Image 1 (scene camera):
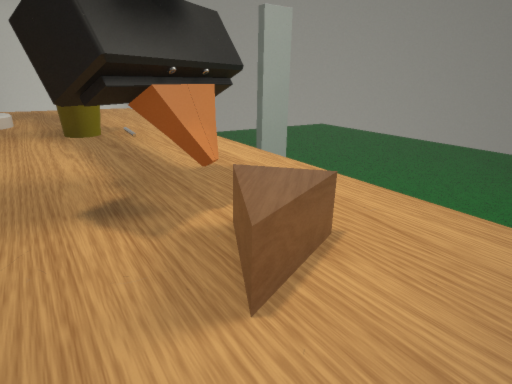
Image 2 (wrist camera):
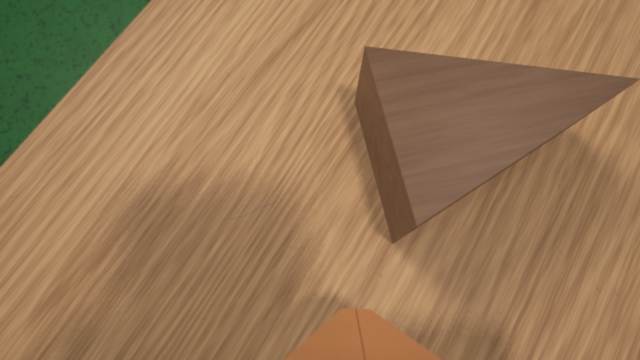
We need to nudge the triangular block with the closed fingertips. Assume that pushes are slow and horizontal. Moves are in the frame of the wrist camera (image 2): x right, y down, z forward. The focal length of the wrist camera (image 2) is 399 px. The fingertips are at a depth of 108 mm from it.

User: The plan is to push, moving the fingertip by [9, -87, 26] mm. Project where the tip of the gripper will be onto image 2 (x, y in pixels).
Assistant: [375, 35]

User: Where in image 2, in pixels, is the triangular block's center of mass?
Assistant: [455, 136]

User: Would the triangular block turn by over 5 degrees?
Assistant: Yes
